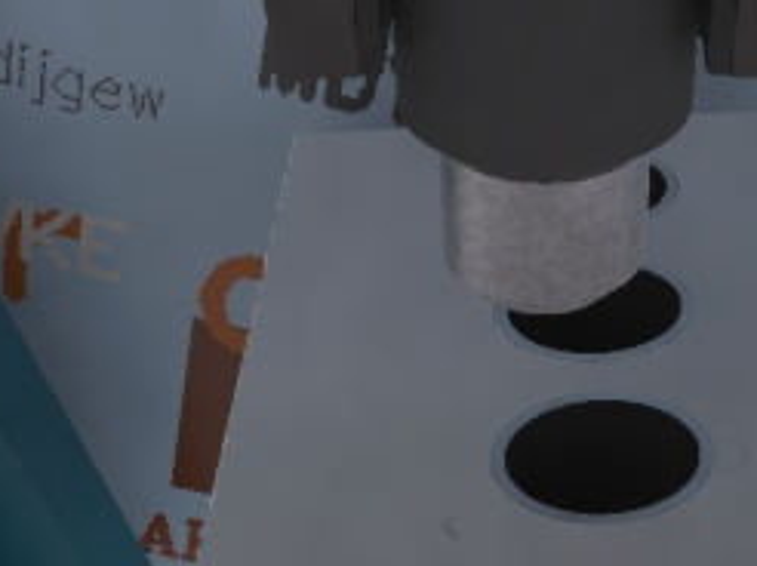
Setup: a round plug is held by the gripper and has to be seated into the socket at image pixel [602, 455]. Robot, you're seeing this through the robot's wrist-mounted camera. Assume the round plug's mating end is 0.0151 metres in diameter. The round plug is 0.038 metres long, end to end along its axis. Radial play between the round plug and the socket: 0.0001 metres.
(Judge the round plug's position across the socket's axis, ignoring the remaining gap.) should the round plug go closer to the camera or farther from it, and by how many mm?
closer to the camera, 6.7 mm
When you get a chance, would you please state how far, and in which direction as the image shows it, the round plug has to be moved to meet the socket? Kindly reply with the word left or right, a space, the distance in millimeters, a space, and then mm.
right 4.0 mm
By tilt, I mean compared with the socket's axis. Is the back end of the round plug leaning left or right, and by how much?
Right, 3°
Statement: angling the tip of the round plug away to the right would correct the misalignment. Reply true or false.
true
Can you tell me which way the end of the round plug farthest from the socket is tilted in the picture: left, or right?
Right
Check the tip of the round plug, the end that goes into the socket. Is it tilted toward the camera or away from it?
Away from it
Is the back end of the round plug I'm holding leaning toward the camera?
Yes.
